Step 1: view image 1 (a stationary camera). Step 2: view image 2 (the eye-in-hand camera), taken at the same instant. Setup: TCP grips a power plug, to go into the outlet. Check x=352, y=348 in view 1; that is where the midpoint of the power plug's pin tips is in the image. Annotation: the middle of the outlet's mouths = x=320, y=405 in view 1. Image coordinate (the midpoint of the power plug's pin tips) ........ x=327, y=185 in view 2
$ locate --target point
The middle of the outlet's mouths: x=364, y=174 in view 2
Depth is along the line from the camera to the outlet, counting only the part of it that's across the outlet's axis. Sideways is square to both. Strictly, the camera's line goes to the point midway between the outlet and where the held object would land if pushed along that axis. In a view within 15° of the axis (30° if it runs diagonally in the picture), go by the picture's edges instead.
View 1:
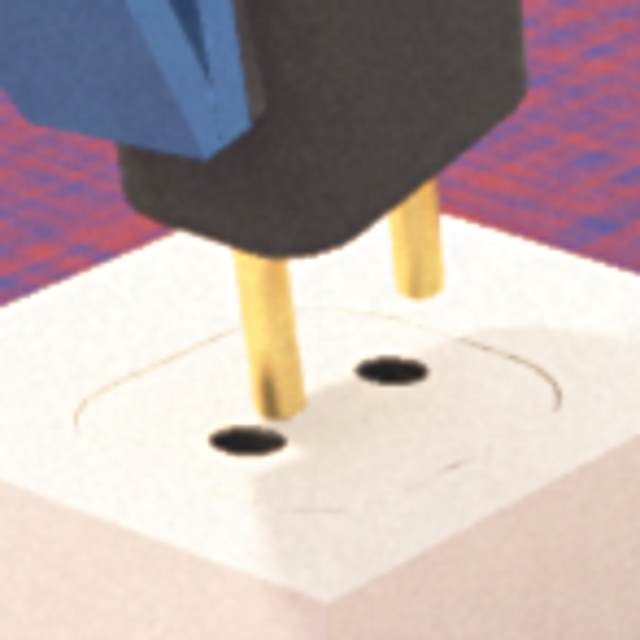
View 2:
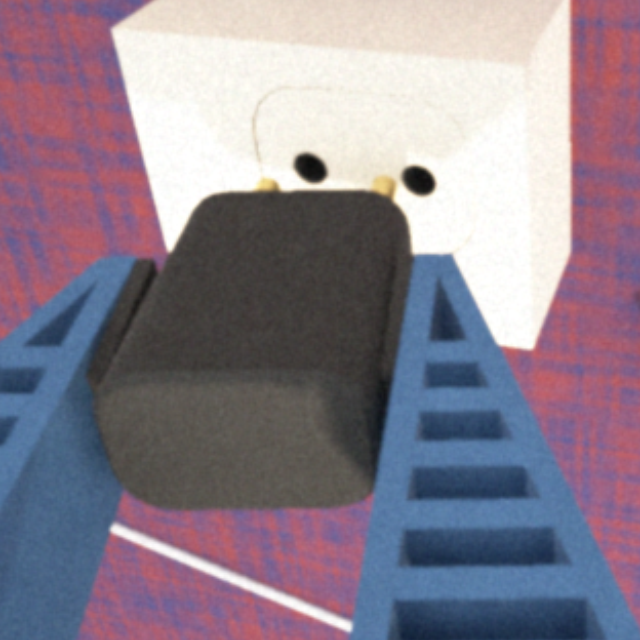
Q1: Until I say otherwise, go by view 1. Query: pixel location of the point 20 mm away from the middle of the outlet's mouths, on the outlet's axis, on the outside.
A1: x=330, y=164
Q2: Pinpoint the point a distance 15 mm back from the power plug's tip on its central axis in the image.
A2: x=333, y=186
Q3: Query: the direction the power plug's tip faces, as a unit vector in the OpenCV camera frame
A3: [0.10, 0.72, 0.68]
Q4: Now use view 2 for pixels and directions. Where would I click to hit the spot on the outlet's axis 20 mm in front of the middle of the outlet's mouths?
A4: x=313, y=241
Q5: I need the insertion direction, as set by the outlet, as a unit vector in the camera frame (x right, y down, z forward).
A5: [0.23, -0.54, 0.81]
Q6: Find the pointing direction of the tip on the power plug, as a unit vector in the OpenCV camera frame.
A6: [-0.01, -0.55, 0.84]
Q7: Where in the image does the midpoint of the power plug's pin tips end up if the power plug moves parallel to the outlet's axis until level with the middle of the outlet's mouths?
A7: x=333, y=177
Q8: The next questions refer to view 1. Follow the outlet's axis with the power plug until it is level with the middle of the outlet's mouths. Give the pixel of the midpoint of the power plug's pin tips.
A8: x=350, y=381
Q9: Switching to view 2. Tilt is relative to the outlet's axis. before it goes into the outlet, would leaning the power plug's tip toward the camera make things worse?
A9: no
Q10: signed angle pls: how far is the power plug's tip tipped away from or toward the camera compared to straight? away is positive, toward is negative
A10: +9°
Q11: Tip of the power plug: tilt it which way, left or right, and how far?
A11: 11° to the right
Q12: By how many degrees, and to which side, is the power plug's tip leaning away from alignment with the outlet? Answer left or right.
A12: 11 degrees, left
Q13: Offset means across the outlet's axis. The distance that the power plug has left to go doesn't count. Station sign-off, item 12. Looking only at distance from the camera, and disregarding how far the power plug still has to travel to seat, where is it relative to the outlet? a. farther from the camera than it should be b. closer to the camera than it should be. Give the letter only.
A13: a
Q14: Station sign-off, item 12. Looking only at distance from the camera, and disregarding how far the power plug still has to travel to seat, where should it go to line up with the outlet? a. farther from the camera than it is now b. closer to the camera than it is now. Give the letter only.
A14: b
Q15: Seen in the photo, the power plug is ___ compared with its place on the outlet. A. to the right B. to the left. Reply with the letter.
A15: B
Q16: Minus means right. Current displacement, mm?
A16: 3.6 mm
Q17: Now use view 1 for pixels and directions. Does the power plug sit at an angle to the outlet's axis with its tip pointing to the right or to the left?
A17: Right
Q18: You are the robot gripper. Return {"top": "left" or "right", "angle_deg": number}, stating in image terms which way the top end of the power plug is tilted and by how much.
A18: {"top": "left", "angle_deg": 8}
